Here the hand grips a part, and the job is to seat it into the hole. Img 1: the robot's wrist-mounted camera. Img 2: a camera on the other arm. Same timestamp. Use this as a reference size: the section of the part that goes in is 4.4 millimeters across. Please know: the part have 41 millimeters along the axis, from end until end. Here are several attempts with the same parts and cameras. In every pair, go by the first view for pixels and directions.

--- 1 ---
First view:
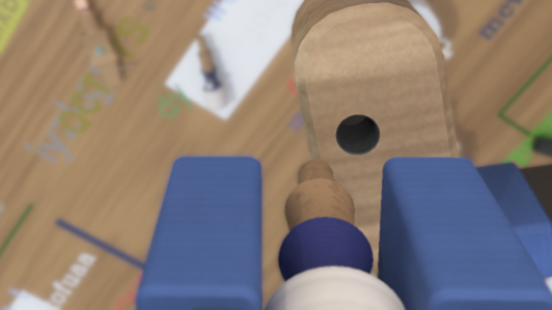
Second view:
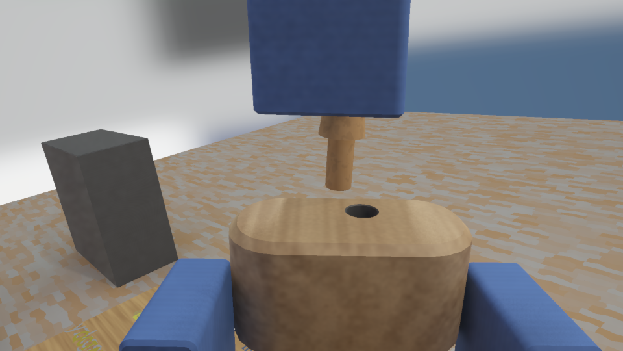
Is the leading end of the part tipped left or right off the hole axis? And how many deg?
0.1° right
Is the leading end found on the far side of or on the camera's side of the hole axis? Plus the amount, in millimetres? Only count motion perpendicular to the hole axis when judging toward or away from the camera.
3.4 mm to the far side
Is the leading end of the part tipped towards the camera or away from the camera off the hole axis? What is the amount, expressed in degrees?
2.1° away
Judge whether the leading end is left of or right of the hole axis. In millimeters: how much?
6.1 mm left
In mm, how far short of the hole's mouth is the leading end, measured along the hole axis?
1.8 mm

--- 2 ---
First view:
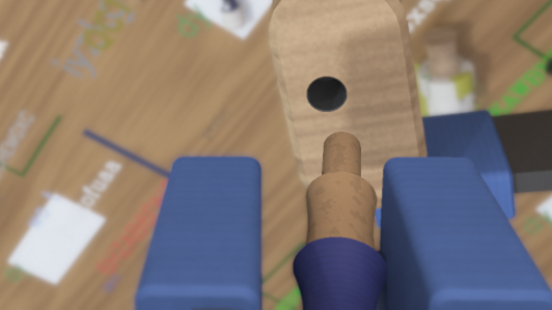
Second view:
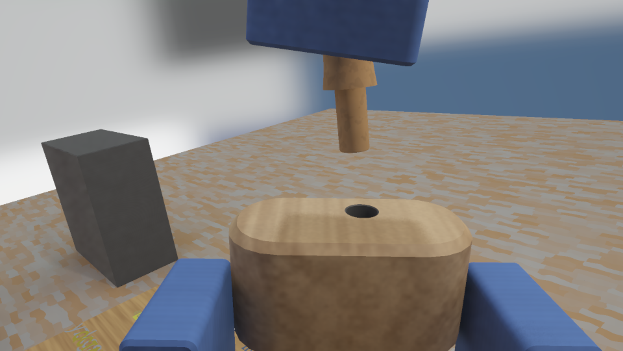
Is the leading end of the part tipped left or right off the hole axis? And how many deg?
3.9° right
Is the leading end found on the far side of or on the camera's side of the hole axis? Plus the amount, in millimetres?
1.5 mm to the far side
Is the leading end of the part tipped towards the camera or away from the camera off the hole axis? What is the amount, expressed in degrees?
6.6° towards
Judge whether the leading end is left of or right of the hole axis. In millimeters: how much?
1.4 mm right
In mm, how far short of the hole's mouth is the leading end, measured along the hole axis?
10.4 mm

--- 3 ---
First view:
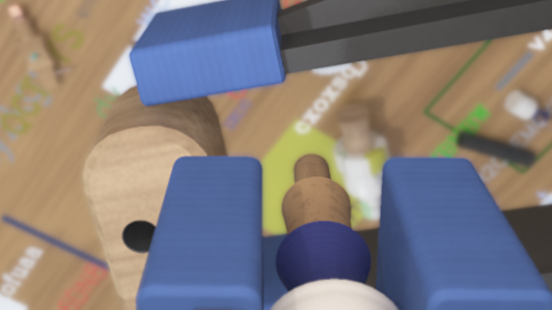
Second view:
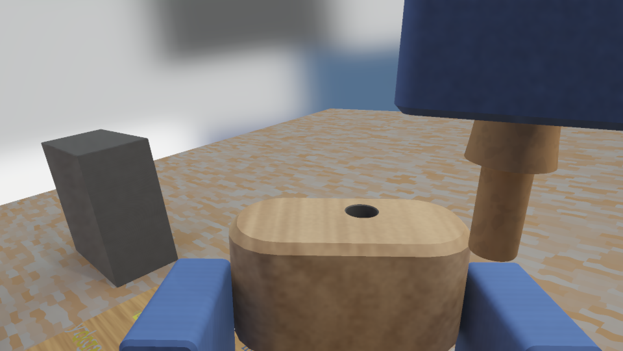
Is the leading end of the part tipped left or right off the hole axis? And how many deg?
1.5° right
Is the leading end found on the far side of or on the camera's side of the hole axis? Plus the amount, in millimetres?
16.5 mm to the camera's side
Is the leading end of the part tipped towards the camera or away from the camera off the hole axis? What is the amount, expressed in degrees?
1.4° away
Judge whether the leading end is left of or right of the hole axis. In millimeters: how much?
21.4 mm right
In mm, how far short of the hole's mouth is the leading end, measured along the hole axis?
7.2 mm

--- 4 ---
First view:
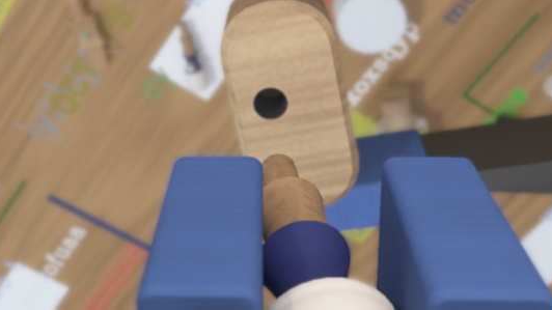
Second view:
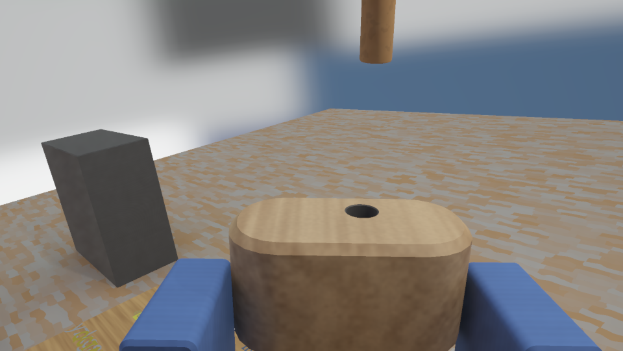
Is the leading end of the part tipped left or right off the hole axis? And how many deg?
7.1° left
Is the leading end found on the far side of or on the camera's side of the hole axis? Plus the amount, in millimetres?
0.9 mm to the camera's side
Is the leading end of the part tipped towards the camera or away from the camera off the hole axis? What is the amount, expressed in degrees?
0.0°
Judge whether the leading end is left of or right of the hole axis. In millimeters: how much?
0.8 mm right
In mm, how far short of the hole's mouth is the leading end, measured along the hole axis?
23.0 mm
